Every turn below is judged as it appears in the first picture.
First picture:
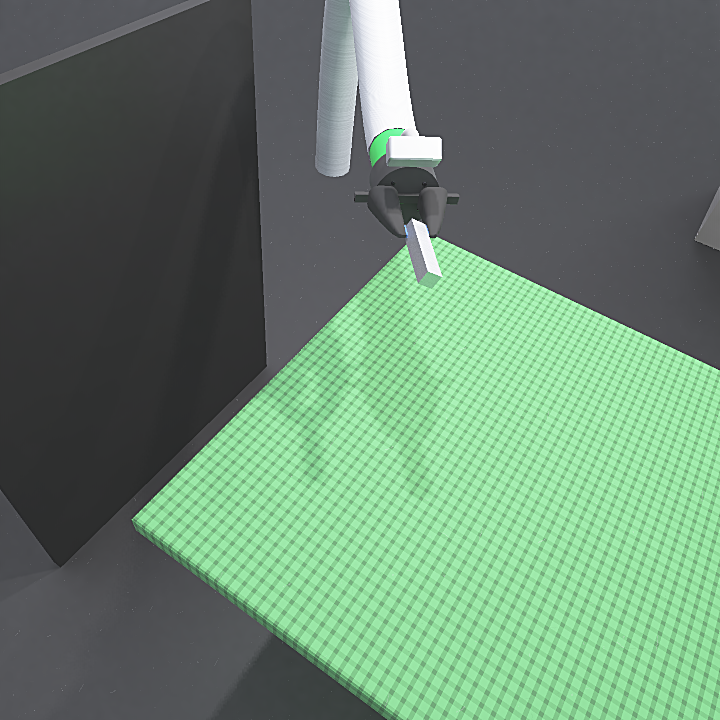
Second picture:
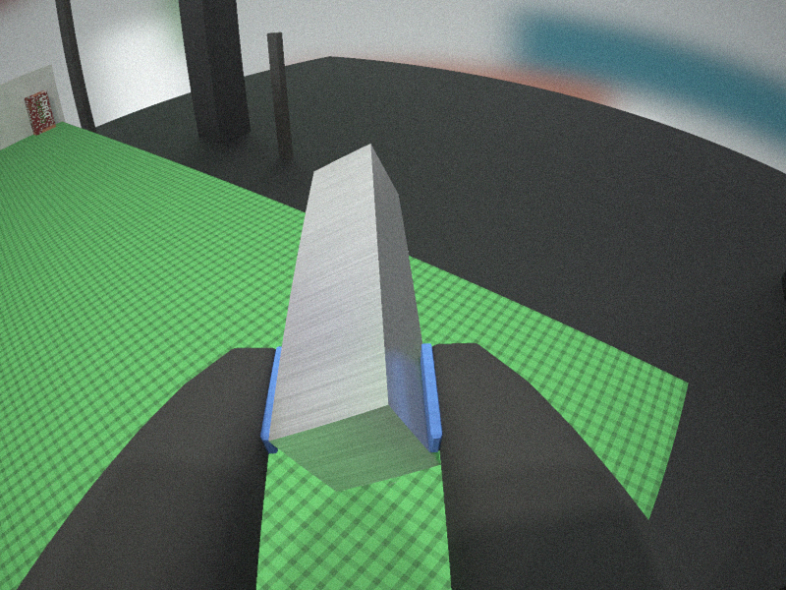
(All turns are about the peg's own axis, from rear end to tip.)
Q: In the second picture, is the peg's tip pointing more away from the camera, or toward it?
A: away
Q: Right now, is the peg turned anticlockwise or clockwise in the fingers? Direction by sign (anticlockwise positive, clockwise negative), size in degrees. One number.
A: -25.2
